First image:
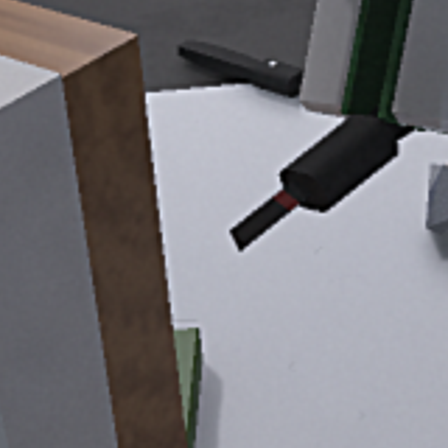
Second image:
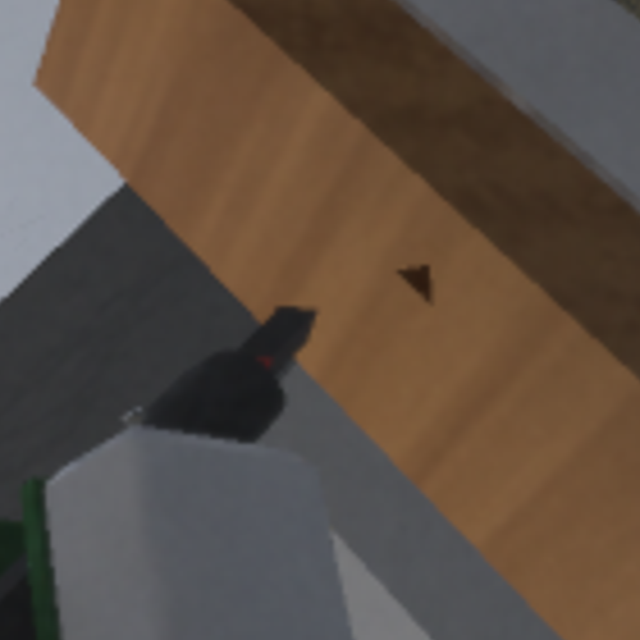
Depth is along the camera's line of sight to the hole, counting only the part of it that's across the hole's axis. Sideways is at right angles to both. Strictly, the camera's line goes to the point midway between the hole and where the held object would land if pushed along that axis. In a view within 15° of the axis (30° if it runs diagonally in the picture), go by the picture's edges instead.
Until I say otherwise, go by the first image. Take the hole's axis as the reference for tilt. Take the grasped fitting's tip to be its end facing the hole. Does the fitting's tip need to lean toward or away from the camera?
It needs to lean toward the camera.

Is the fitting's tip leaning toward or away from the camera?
It's leaning away from the camera.

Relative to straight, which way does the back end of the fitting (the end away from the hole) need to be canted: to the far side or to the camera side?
Far side

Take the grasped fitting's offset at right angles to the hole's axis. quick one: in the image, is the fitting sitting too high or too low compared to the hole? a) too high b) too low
b

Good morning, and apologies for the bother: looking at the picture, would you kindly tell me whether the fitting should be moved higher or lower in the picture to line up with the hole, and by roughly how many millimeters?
Higher, by 5.1 mm

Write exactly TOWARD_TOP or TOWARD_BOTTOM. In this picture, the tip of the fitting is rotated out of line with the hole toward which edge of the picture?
TOWARD_BOTTOM

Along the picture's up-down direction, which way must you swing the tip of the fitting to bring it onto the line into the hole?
Upward

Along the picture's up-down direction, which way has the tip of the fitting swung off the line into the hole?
Downward

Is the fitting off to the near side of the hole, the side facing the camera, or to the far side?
near

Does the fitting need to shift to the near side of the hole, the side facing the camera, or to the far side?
far

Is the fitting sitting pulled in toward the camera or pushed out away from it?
Pulled in toward the camera, 5.0 mm.
